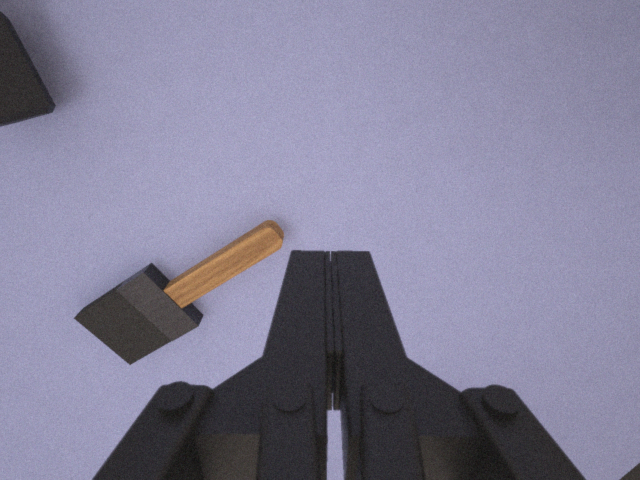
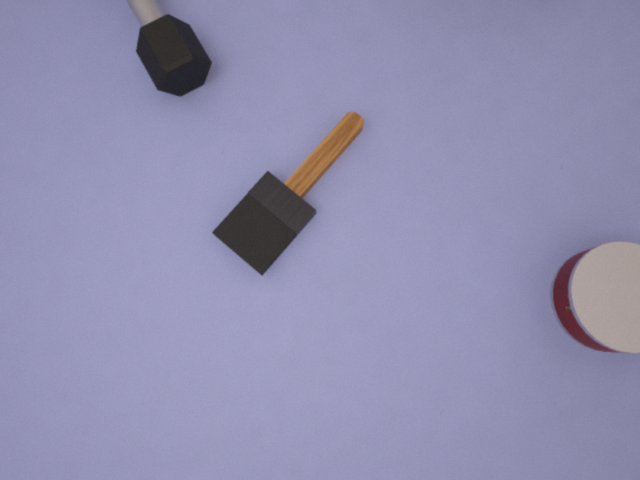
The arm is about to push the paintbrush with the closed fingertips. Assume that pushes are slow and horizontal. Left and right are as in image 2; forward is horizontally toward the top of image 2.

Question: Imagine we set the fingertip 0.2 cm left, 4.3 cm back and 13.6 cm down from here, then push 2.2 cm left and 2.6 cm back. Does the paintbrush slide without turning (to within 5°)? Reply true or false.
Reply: true
